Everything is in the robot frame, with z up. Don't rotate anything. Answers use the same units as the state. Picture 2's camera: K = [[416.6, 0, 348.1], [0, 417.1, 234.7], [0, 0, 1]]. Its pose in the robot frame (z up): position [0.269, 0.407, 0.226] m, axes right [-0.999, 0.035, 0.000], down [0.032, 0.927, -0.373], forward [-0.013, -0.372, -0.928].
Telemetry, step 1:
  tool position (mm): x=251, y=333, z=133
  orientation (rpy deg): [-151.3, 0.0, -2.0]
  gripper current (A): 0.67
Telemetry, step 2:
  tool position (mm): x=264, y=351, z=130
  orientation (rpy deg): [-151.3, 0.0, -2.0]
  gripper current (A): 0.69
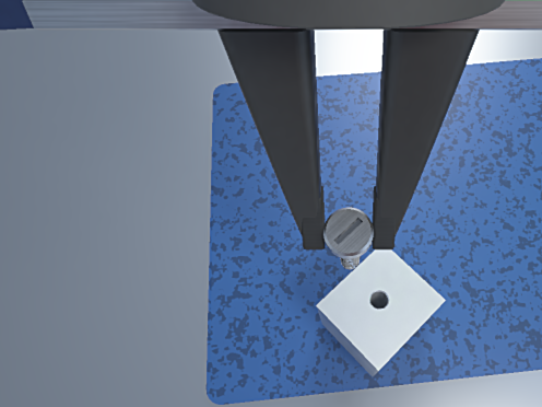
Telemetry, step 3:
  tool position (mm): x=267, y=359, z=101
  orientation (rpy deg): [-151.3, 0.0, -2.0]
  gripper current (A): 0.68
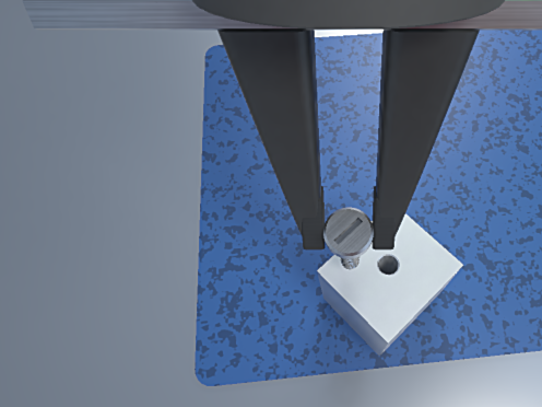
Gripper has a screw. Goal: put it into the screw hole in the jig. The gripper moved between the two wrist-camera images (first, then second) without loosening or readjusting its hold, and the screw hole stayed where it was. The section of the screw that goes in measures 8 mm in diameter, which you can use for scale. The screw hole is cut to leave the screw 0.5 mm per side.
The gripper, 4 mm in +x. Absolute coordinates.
x=271, y=359, z=101
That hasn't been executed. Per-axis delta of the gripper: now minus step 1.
x=16, y=26, z=-32
